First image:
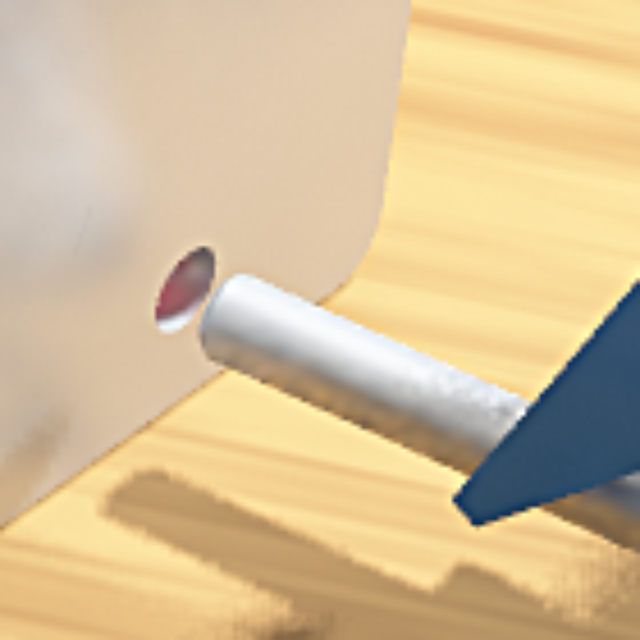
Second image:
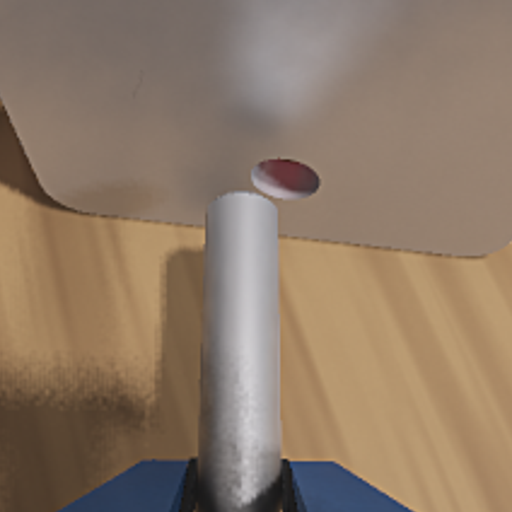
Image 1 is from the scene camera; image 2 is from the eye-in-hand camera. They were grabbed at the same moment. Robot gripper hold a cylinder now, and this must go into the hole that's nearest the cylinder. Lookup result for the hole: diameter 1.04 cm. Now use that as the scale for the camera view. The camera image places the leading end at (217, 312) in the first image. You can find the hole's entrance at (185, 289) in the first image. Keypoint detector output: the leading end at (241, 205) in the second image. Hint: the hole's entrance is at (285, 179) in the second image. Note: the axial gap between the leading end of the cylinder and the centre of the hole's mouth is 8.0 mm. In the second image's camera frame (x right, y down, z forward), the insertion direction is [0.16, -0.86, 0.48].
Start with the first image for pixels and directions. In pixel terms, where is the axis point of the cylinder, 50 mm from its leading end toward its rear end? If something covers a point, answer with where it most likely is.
(626, 496)
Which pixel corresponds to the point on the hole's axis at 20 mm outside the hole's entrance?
(328, 373)
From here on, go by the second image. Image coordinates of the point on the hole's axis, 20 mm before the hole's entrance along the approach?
(265, 301)
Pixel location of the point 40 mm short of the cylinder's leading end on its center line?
(238, 499)
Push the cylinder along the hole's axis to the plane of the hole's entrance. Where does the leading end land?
(250, 159)
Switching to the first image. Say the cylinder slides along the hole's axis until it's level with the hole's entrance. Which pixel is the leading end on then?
(160, 278)
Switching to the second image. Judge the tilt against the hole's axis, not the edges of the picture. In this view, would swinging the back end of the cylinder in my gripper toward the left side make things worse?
No
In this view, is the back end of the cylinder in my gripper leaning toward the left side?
No
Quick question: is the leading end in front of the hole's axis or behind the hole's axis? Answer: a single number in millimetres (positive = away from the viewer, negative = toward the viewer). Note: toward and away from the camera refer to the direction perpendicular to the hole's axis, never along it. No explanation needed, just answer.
-3.7
